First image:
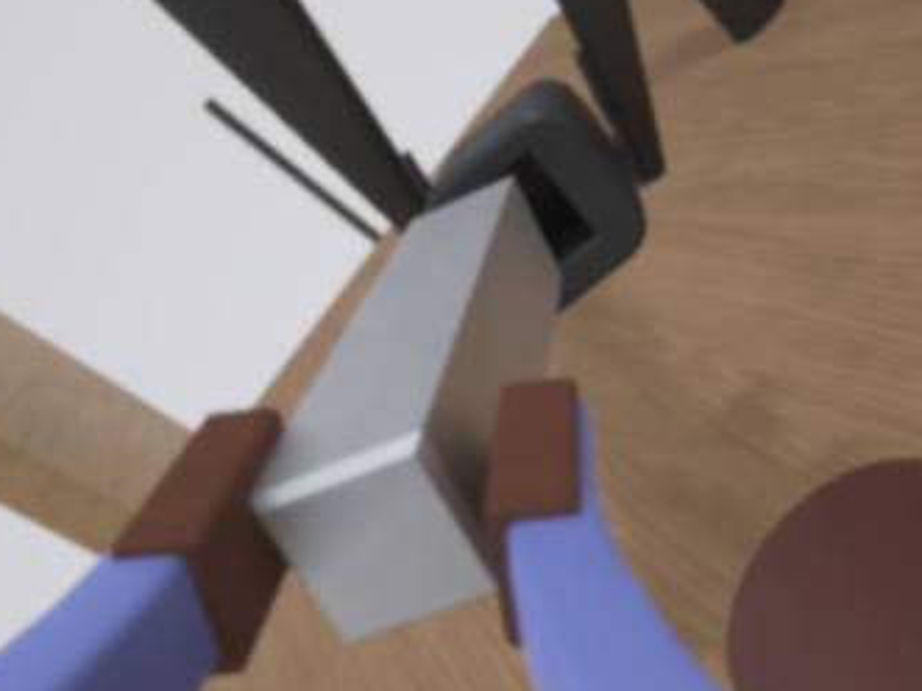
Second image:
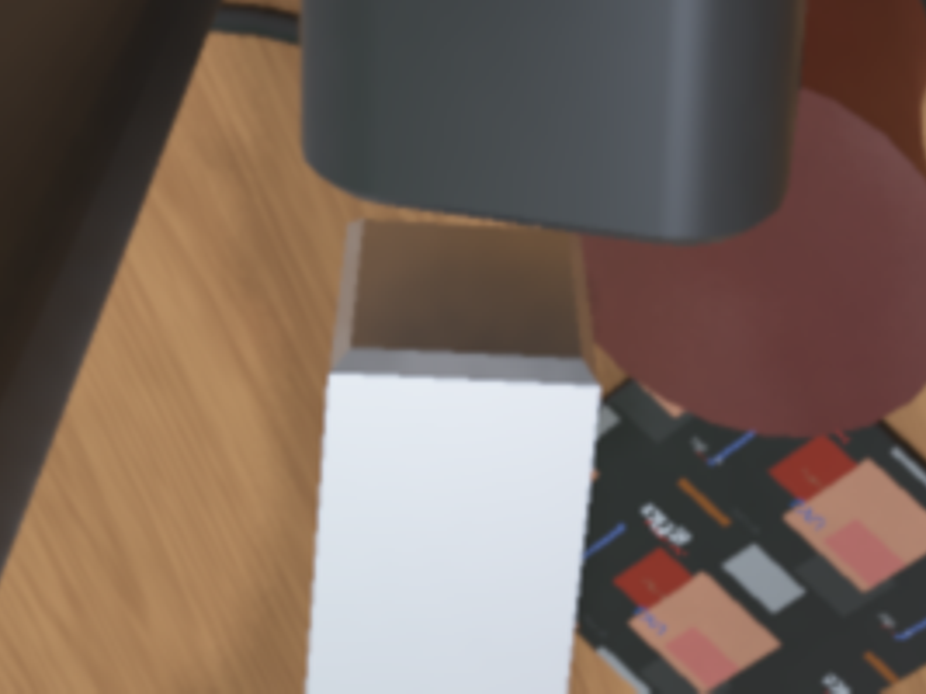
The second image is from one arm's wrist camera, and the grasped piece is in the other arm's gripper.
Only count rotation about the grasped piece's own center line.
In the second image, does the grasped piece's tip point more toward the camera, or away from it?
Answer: Toward

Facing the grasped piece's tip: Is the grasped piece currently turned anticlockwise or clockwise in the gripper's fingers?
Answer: Clockwise

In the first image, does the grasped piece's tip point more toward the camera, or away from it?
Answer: Away
